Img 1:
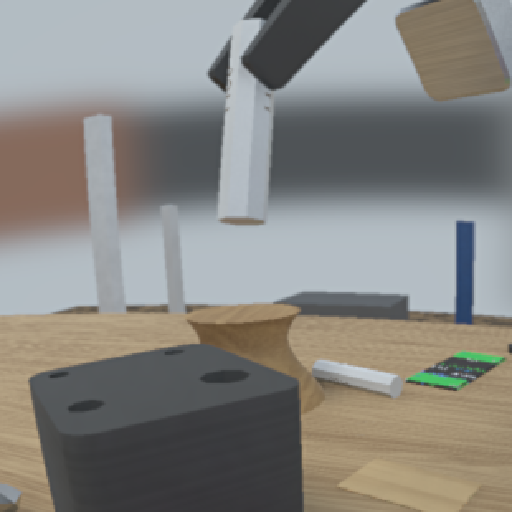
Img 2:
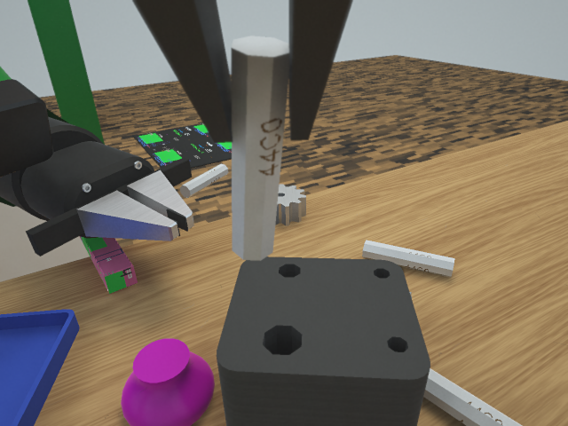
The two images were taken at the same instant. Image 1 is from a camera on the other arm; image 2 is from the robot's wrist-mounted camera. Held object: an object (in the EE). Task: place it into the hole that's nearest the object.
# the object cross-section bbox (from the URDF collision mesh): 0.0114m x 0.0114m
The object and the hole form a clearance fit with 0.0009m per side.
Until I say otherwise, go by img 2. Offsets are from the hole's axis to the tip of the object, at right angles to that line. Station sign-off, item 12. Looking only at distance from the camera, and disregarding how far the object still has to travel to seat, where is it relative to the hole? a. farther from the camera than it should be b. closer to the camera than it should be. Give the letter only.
b
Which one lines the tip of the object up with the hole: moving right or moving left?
right
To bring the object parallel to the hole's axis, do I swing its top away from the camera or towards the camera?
away
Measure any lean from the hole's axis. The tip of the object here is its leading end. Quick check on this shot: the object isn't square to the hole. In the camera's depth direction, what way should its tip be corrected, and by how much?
Toward the camera, 12°
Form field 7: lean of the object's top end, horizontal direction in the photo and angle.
Right, 5°
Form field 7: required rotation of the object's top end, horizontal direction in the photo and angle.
Left, 5°
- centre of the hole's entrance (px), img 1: (224, 376)
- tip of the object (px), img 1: (241, 221)
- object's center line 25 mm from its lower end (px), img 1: (248, 128)
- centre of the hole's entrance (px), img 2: (282, 339)
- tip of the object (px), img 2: (252, 245)
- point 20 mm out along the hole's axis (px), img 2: (281, 294)
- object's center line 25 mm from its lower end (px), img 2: (256, 172)
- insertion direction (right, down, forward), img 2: [0.02, 0.87, 0.48]
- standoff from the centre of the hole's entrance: 41 mm
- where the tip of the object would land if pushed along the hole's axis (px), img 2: (260, 348)
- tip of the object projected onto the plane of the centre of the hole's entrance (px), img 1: (251, 379)
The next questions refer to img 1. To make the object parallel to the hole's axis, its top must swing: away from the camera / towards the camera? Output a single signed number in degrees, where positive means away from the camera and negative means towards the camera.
-11
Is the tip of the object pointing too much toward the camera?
Yes
